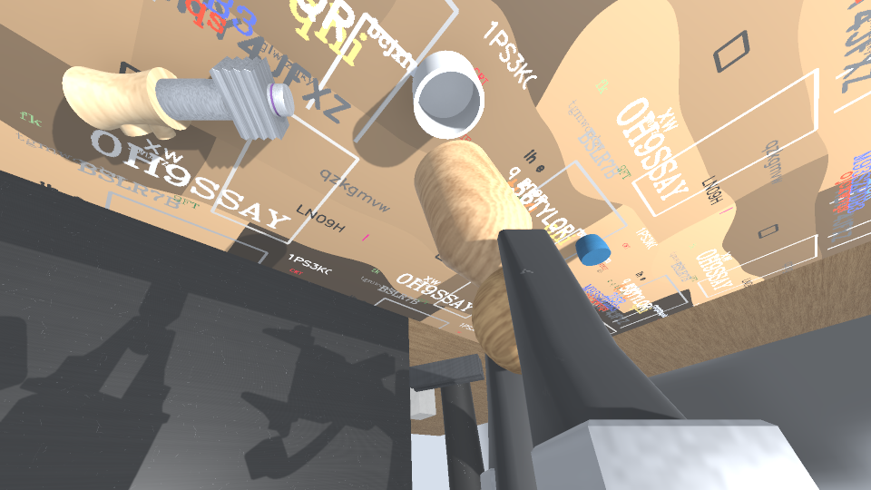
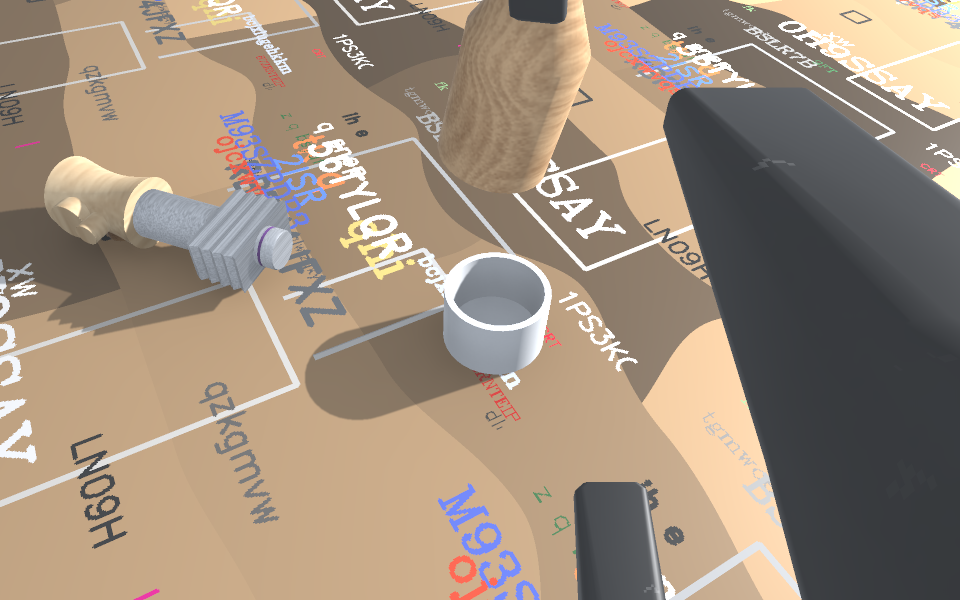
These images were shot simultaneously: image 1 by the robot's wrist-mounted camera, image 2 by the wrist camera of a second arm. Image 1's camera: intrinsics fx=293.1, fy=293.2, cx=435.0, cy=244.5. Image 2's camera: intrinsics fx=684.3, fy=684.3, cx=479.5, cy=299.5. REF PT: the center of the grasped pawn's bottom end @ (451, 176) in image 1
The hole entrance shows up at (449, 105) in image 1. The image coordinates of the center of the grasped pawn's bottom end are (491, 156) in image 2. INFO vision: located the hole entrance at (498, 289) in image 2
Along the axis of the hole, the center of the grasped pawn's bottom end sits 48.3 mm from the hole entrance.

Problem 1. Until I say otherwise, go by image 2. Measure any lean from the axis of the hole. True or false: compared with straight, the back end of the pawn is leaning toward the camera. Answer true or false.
true
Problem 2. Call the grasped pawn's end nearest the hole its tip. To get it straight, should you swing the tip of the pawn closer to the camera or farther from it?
closer
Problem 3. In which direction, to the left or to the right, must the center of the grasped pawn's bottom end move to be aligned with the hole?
Right
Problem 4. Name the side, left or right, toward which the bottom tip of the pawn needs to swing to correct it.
right
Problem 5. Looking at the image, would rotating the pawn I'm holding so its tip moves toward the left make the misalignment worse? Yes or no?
Yes
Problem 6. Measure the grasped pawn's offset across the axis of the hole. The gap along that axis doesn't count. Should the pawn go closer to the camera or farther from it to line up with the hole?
Farther
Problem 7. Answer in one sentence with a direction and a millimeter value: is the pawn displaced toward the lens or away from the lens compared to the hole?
It is displaced 2.2 mm toward the lens.
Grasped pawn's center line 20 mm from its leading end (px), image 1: (471, 213)
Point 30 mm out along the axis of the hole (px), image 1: (458, 139)
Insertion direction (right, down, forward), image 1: [-0.08, -0.74, 0.66]
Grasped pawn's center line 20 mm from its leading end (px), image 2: (514, 85)
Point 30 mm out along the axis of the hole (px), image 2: (506, 211)
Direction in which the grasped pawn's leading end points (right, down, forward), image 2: [-0.23, 0.62, 0.75]
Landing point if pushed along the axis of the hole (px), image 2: (480, 293)
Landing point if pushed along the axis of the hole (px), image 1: (439, 113)
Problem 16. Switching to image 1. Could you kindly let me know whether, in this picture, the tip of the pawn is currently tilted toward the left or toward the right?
The tip is tilted toward the left.
